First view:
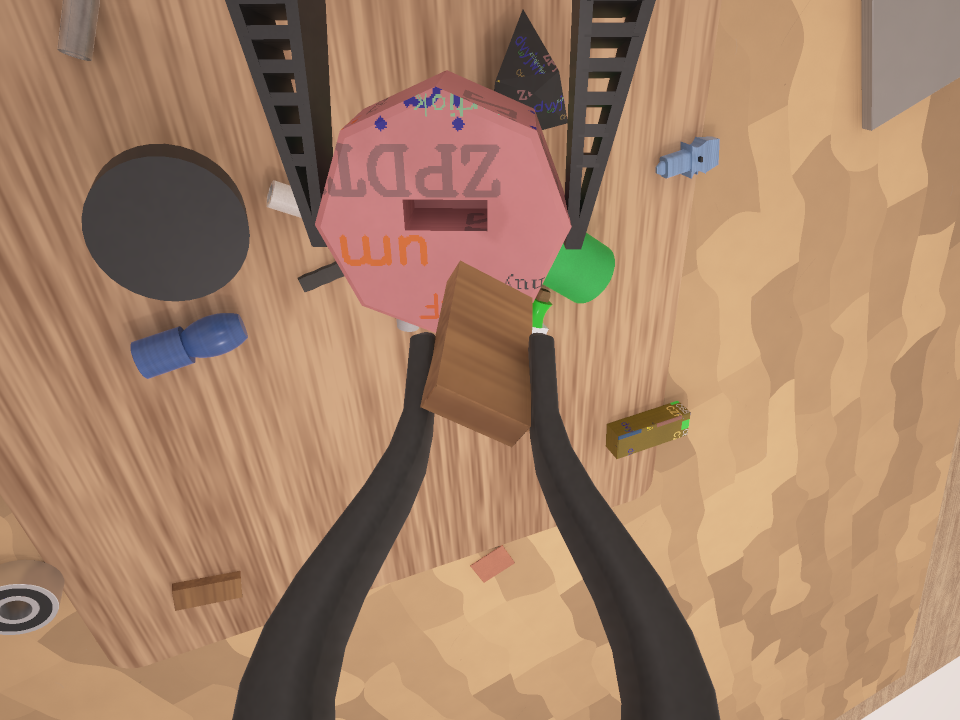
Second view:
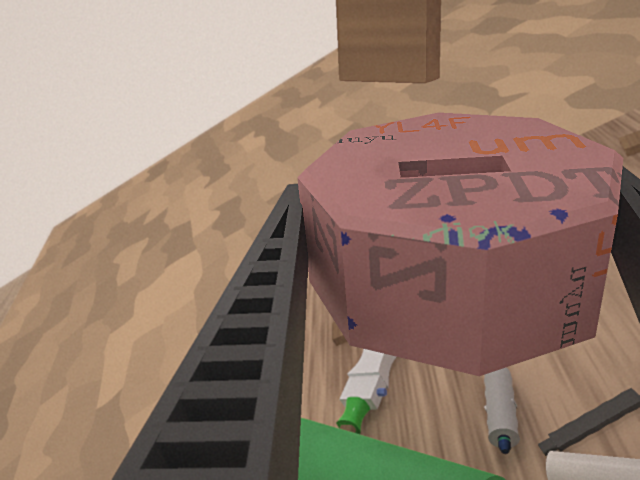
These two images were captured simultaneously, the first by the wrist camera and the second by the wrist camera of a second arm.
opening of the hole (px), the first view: (445, 215)
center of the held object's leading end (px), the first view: (489, 289)
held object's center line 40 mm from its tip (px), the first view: (476, 413)
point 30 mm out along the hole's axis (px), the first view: (430, 267)
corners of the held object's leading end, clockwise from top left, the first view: (460, 259), (532, 297), (517, 317), (446, 281)
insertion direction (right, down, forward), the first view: [0.05, -0.53, 0.84]
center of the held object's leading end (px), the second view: (388, 80)
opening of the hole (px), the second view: (452, 166)
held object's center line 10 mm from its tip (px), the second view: (387, 25)
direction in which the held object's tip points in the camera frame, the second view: [0.06, 0.92, 0.38]
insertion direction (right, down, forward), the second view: [0.09, 0.87, 0.49]
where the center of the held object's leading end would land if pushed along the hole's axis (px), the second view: (390, 146)
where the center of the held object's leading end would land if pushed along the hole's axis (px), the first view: (492, 264)
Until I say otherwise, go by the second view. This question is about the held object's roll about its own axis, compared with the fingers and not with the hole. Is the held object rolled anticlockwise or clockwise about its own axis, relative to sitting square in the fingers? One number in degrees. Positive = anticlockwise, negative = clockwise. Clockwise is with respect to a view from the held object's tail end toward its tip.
-29.4
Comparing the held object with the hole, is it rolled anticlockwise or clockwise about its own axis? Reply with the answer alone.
clockwise
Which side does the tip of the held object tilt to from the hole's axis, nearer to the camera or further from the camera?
nearer
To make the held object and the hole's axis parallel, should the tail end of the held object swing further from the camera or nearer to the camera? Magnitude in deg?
nearer, 7.4°
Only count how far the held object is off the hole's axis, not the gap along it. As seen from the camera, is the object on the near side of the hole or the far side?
far
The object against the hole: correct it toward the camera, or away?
toward the camera
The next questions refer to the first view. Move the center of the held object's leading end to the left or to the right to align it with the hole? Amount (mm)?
left, 13.1 mm
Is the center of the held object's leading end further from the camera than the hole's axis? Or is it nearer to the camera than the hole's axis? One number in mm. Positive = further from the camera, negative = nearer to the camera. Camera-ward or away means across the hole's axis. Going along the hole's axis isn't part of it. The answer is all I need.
10.1
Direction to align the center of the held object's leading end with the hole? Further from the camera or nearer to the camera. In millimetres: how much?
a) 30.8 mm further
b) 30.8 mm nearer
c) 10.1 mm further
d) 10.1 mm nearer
d
